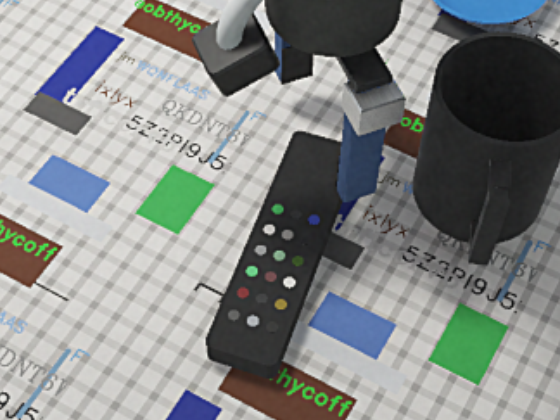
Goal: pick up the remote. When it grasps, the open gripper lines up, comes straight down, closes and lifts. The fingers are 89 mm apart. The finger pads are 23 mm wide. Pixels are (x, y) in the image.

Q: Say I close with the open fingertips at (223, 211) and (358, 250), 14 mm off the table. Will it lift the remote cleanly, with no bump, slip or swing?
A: Yes
